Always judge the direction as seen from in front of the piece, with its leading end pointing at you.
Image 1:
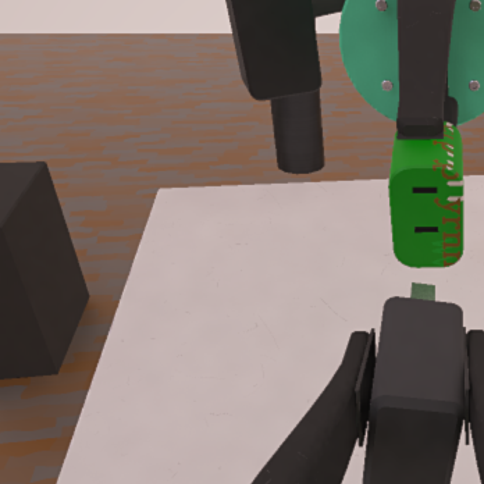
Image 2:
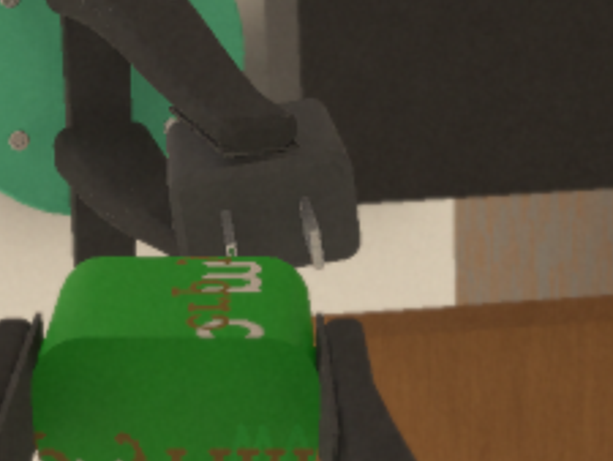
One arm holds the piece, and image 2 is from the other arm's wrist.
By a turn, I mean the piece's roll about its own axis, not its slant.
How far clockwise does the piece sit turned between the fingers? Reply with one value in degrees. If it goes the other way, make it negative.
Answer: -8.8
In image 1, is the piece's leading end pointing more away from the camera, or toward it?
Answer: Away
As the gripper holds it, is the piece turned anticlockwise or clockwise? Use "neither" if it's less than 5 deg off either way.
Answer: Anticlockwise
